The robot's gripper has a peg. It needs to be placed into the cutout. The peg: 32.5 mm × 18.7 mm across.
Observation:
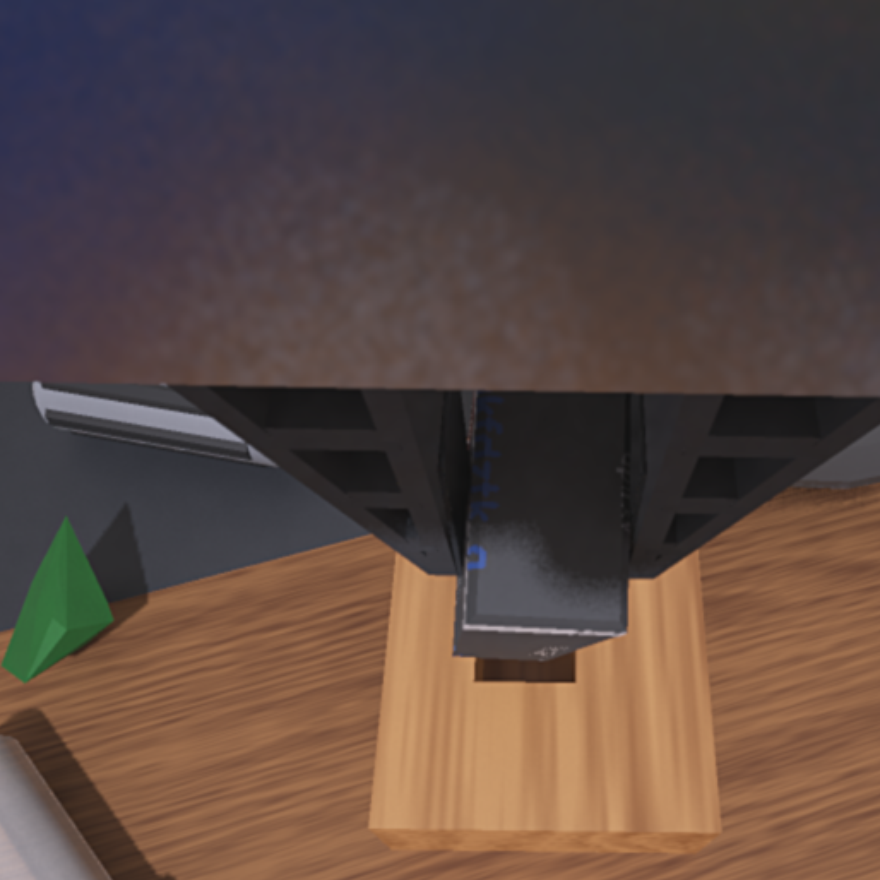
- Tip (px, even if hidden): [502, 579]
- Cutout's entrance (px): [526, 605]
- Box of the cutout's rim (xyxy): [473, 534, 576, 683]
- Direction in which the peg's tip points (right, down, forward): [-0.13, 0.14, 0.98]
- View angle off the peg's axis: 9 degrees
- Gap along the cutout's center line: 12.9 mm
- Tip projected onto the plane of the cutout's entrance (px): [504, 605]
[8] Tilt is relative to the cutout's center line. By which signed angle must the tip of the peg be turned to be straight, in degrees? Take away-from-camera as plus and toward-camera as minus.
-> -18°
